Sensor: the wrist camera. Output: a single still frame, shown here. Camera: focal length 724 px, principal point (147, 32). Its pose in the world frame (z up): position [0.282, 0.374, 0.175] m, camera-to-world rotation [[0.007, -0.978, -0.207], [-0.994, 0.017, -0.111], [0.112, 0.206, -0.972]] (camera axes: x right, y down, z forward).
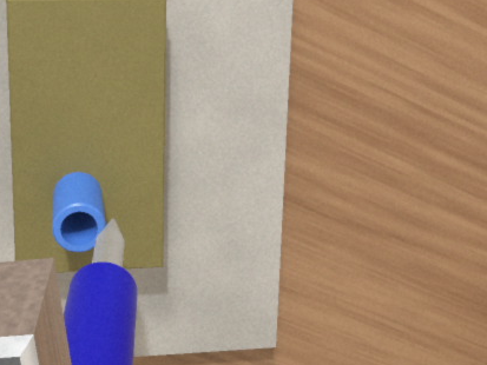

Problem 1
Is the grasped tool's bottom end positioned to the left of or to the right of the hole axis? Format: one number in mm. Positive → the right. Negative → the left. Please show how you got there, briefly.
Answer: Leading end at (113, 220), hole at (79, 228)
Gap along the axis ≈ 0.2 mm
Pushed straight in, it lands at (113, 219)
Its miss has a component of 34.7 px to the right
Scale that way ≈ 4.87 px/mm
Offset = 34.7 / 4.87 = 7.1 mm
Answer: 7.1

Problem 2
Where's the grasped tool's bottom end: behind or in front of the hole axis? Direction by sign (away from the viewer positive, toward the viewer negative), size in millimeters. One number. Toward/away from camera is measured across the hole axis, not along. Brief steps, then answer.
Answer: Leading end at (113, 220), hole at (79, 228)
Gap along the axis ≈ 0.2 mm
Pushed straight in, it lands at (113, 219)
Its miss has a component of 4.8 px toward the viewer
Scale that way ≈ 4.46 px/mm
Offset = 4.8 / 4.46 = 1.1 mm
Answer: -1.1

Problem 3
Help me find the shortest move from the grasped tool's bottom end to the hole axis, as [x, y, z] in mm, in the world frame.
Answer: [-1.6, 7.0, 0.0]

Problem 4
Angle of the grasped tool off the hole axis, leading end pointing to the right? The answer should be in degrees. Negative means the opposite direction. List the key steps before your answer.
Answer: Leading end at (113, 220)
30 mm back along its center line: (100, 313)
If it were straight, that would be at (125, 303)
The difference has a component of 25.6 px to the left
At about 6.04 px/mm, that's 25.6 / 6.04 = 4.2 mm
Its back end leans asin(4.2 / 30) = 8° that way, so its leading end points to the right
Answer: 8

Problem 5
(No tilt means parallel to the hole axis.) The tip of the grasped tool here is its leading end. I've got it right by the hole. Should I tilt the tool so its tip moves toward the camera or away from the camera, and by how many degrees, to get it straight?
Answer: Tip away from the camera, 3°

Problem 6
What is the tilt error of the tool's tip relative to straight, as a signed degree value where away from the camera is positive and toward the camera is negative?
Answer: -3°

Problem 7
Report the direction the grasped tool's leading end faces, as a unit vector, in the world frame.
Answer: [0.06, -0.14, -0.99]

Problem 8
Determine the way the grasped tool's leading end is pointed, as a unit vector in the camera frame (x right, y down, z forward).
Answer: [0.03, -0.27, 0.96]

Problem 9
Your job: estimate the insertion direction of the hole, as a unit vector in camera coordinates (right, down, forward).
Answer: [-0.11, -0.21, 0.97]
